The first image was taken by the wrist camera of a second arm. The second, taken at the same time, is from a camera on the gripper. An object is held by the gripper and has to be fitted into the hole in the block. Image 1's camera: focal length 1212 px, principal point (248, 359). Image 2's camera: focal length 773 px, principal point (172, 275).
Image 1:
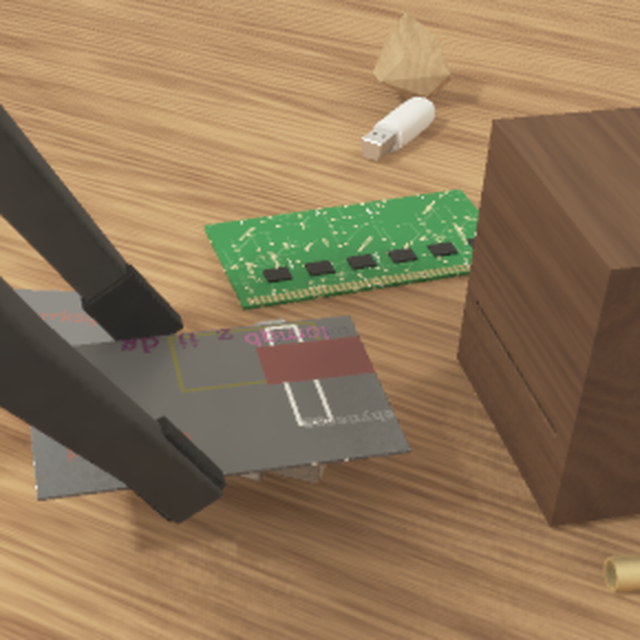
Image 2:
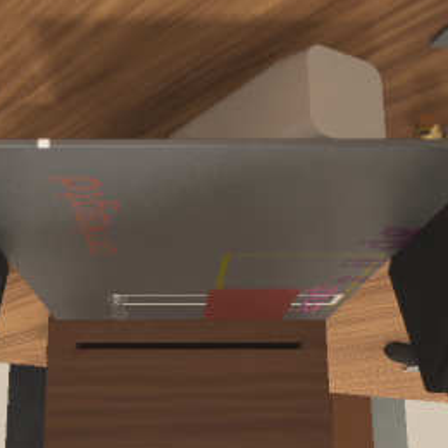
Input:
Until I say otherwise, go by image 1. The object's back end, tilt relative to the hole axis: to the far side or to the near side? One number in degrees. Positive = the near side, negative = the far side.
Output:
0
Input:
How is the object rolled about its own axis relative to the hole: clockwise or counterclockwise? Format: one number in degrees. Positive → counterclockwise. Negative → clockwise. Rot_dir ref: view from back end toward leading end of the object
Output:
0
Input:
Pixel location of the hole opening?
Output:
(512, 363)
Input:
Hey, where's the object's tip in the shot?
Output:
(378, 379)
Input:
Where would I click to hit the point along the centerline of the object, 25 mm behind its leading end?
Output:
(280, 391)
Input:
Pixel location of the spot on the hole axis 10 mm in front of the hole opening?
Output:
(475, 367)
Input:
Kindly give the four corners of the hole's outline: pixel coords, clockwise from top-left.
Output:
(476, 301), (554, 428), (553, 433), (476, 306)
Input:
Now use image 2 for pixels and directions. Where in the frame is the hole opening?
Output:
(188, 344)
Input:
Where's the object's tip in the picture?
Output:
(190, 317)
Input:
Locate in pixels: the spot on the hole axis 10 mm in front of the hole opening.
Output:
(189, 337)
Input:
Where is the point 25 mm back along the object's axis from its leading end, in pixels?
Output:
(194, 289)
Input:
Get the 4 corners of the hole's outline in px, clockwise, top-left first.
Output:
(80, 341), (296, 341), (296, 347), (80, 347)
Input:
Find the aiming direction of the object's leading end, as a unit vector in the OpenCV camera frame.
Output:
[0.00, 0.24, 0.97]
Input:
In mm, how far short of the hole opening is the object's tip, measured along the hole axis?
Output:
35.4 mm
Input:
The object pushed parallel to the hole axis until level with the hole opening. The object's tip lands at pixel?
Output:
(188, 345)
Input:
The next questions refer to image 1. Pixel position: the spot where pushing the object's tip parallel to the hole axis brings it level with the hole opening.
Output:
(512, 363)
